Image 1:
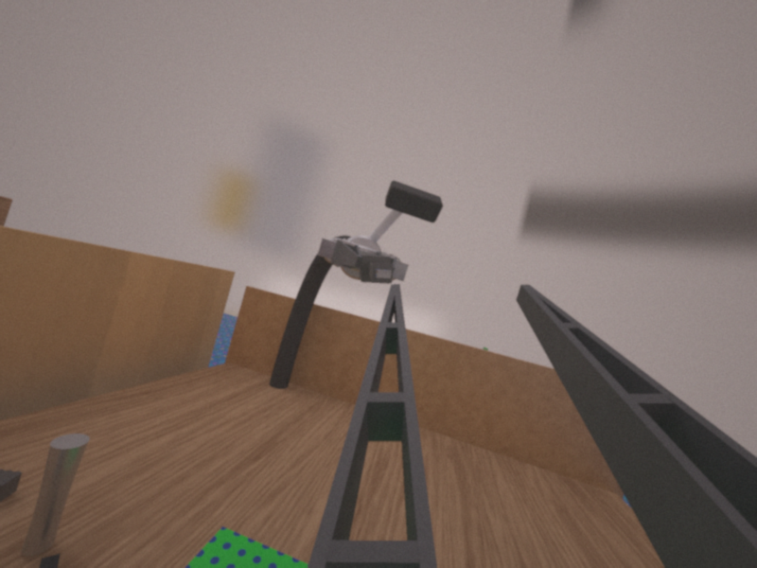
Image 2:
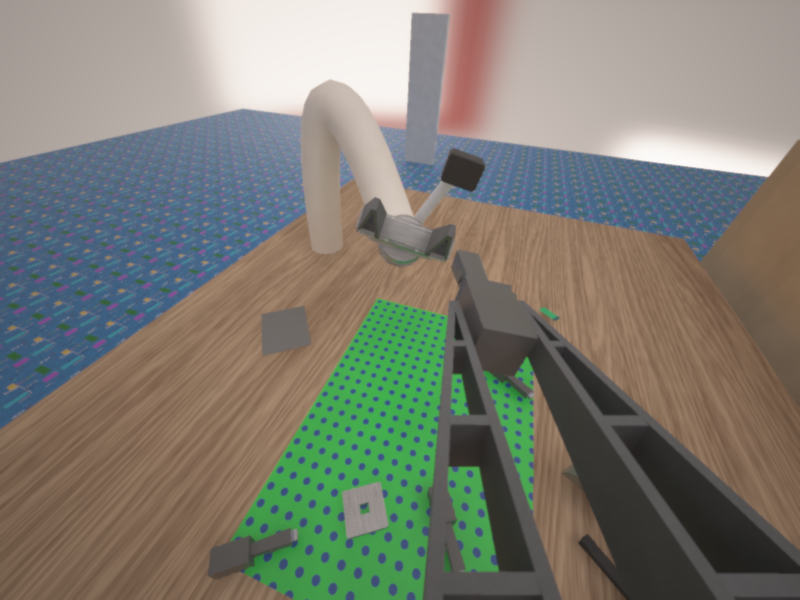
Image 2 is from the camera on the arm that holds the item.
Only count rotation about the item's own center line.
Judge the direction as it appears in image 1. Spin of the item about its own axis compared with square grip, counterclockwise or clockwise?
counterclockwise
